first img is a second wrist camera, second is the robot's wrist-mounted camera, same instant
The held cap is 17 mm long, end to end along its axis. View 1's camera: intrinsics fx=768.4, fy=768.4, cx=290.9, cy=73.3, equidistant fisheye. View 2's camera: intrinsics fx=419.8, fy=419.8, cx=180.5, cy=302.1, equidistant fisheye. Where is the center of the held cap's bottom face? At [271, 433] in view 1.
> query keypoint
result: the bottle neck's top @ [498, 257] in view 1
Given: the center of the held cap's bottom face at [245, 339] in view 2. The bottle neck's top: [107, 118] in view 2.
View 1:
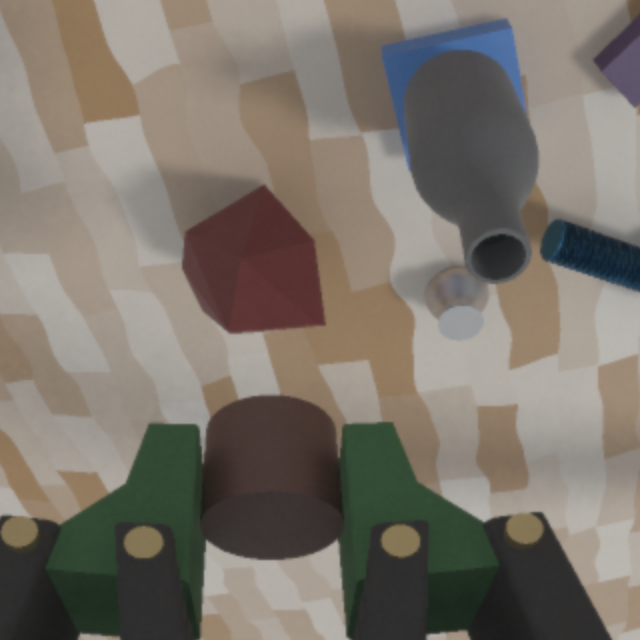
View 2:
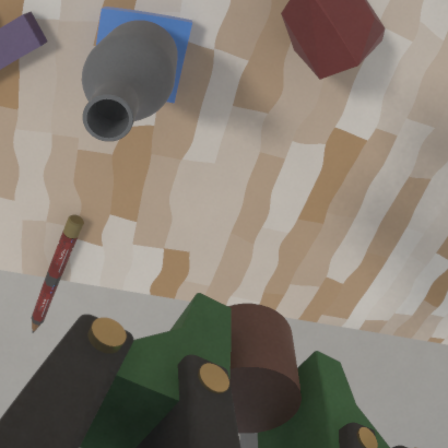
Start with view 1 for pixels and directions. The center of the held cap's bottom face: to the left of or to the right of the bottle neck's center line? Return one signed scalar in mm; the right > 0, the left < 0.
-42
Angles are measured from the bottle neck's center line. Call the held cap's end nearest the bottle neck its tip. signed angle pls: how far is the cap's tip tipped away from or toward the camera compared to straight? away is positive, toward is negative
-5°
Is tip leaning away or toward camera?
toward
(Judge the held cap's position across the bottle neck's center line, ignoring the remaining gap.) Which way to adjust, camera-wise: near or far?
Far.
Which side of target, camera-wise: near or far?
Near.
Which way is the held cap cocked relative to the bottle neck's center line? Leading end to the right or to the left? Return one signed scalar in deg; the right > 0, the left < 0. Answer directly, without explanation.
-6
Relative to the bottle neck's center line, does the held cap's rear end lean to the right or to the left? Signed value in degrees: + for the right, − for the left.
6
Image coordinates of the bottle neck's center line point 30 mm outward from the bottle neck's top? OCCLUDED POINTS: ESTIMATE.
[519, 347]
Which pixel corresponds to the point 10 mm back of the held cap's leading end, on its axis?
[271, 487]
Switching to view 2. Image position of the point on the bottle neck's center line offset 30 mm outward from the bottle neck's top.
[86, 165]
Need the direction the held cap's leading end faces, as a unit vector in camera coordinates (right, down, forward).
[0.09, -0.62, 0.78]
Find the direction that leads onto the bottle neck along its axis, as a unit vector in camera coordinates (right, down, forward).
[0.02, -0.72, 0.70]
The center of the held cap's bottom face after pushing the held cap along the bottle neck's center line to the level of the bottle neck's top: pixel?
[227, 192]
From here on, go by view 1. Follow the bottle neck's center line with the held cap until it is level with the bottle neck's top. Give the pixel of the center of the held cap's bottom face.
[303, 227]
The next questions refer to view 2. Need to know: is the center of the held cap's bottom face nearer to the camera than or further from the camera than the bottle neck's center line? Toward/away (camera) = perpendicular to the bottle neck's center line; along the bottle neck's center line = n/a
further
